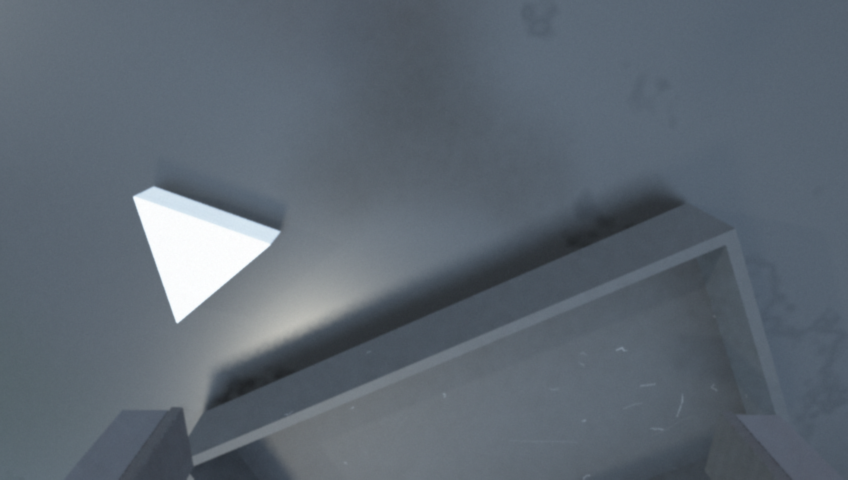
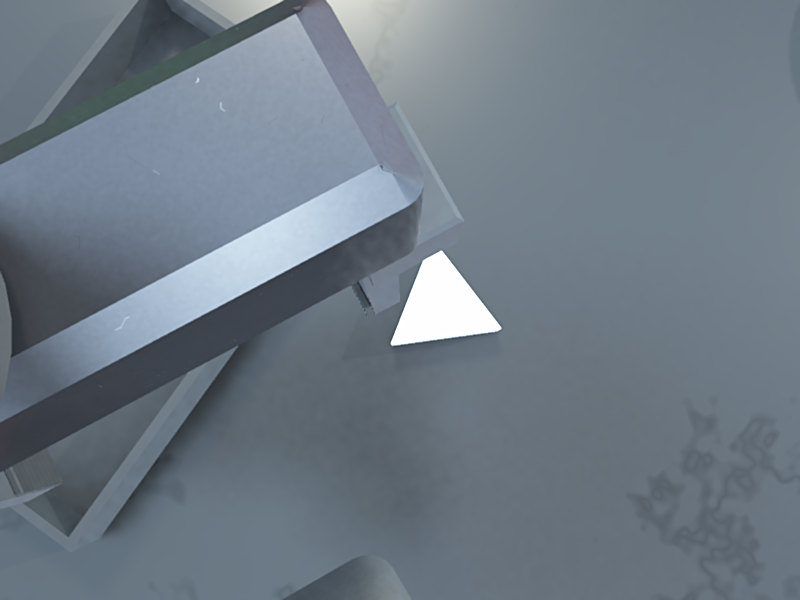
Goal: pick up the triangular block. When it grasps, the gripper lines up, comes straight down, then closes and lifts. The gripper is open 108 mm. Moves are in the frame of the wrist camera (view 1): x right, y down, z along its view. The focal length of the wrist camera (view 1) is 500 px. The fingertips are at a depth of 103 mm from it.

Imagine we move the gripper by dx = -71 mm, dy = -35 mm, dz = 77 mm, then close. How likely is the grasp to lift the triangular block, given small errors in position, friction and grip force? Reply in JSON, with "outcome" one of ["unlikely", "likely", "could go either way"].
{"outcome": "could go either way"}

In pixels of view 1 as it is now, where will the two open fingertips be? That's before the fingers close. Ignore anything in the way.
(91, 255) and (392, 259)

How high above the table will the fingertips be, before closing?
6 mm

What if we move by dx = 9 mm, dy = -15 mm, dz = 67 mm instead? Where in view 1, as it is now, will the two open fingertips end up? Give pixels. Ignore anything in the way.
(307, 315) and (624, 318)

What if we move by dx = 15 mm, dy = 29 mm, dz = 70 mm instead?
(326, 442) and (637, 444)

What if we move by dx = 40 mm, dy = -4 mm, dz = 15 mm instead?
(390, 397) and (845, 400)

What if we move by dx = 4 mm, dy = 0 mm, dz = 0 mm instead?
(207, 436) and (728, 440)
